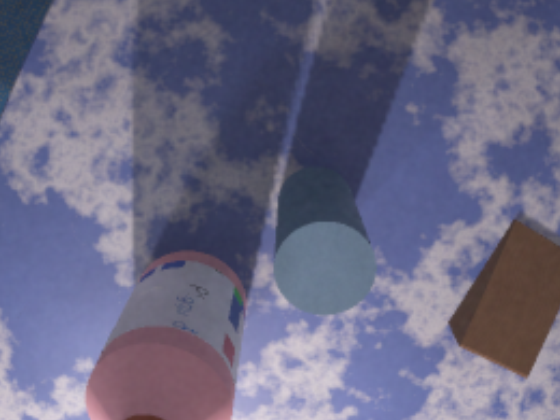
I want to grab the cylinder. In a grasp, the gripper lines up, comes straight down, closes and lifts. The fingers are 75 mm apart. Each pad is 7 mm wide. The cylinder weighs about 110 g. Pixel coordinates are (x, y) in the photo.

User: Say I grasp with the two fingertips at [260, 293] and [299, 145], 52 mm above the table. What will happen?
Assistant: A finger catches its edge, and pushes it aside.
